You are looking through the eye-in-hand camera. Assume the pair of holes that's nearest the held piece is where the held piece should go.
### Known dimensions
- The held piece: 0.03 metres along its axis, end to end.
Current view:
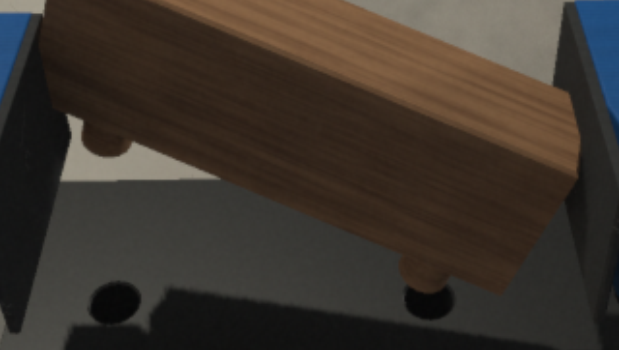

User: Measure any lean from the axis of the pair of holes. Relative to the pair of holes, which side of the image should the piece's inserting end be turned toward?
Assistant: Right

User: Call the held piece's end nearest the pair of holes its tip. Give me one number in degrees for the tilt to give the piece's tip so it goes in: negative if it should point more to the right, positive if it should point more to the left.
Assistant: -17°

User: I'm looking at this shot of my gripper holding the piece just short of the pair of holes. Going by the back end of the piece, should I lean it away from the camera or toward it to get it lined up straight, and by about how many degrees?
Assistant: Away from the camera, 4°

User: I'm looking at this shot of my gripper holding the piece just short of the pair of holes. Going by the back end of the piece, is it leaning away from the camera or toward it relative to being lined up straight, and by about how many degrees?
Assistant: Toward the camera, 4°

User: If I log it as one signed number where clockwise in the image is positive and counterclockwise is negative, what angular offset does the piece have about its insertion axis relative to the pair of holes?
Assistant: 16°

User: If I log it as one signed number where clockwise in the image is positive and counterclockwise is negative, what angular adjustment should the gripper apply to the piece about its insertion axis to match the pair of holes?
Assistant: -16°

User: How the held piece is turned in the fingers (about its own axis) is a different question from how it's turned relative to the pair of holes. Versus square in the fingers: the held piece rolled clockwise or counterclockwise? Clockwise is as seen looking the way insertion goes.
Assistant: clockwise
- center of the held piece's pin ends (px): (262, 207)
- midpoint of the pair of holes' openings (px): (271, 300)
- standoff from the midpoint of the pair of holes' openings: 18 mm
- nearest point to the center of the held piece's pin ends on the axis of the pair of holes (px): (262, 207)
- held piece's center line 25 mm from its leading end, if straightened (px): (248, 52)
